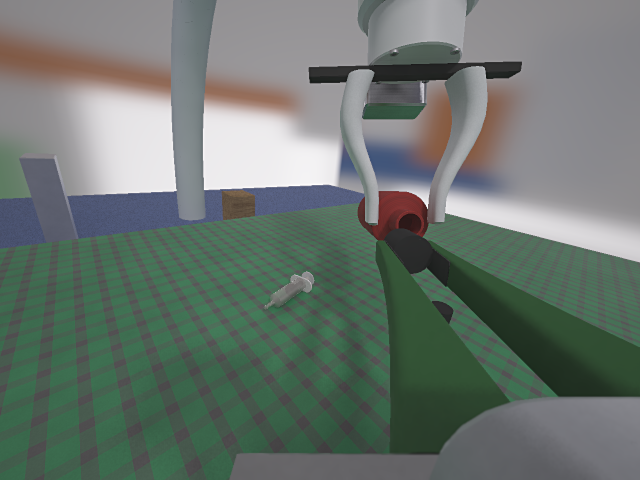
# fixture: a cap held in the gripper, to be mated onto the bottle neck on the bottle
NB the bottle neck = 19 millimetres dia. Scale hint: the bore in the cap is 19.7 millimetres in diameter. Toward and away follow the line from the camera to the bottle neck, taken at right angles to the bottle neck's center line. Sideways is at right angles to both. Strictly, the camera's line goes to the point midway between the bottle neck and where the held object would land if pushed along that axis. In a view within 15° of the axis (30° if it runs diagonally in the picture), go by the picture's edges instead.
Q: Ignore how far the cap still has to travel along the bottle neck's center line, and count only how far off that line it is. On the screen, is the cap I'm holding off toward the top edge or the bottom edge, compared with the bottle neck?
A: bottom

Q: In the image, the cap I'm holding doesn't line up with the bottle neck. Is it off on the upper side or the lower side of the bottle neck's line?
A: lower
